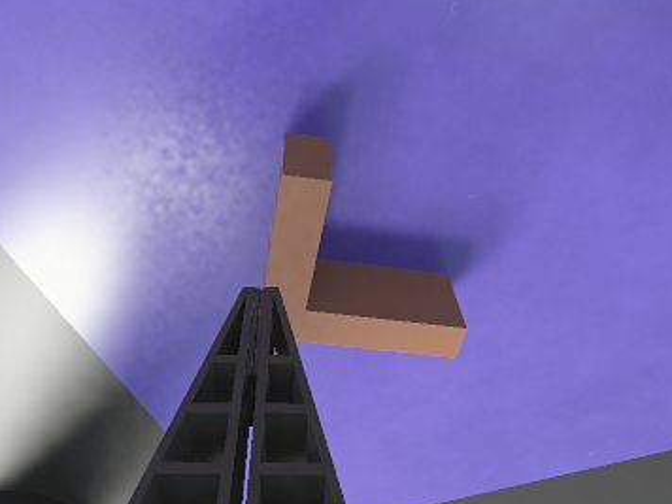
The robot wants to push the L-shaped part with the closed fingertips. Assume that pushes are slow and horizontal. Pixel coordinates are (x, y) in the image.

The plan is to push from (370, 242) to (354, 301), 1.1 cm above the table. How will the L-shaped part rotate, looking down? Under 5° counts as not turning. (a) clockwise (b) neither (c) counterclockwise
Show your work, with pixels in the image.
In the image, it goes mostly down.
The center of mass is at (332, 270). Projected to the push's height, it's at (331, 261).
The push's line passes right of the center of mass.
Pushing down, right of the center of mass, turns it clockwise.
Answer: a
